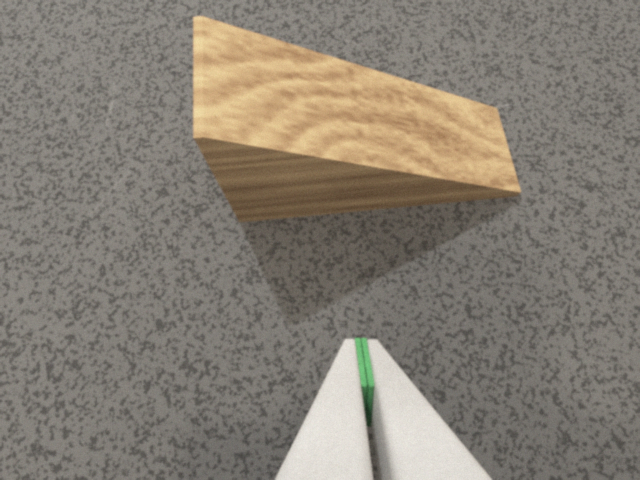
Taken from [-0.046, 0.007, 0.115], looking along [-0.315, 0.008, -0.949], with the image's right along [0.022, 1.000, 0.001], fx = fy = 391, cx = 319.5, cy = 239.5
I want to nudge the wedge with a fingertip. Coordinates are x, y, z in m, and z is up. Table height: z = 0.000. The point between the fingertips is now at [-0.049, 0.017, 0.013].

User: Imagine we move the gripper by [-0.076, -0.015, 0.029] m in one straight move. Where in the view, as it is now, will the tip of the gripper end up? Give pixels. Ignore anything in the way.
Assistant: [291, 22]

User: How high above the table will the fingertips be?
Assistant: 0.042 m

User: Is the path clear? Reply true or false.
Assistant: false

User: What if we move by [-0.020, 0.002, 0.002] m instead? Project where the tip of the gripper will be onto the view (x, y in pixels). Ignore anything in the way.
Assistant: [362, 275]

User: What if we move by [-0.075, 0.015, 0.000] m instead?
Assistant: [396, 104]

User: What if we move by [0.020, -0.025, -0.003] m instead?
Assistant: [257, 447]

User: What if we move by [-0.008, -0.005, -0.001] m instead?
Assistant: [336, 326]

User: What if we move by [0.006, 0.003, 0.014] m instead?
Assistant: [383, 385]

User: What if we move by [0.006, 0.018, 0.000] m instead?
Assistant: [433, 379]
